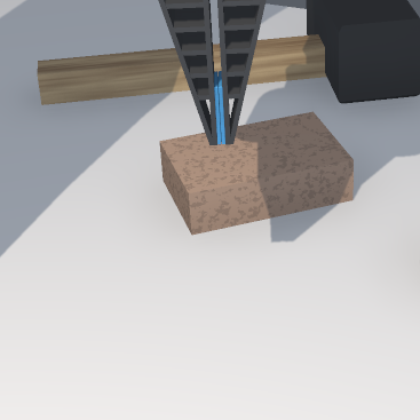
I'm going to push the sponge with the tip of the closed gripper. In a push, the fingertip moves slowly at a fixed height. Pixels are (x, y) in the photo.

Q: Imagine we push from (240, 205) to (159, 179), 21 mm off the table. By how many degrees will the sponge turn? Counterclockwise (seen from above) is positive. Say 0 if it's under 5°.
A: -28
